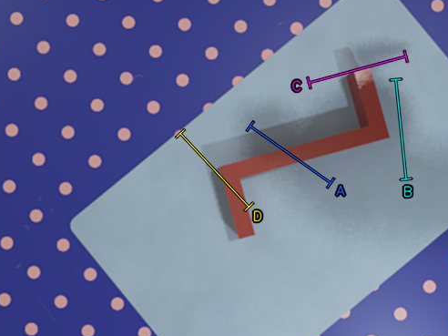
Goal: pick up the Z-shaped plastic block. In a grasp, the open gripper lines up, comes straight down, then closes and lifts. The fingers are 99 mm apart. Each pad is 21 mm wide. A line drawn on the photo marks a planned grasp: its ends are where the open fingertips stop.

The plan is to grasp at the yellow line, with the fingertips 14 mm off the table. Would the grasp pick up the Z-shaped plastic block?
No.
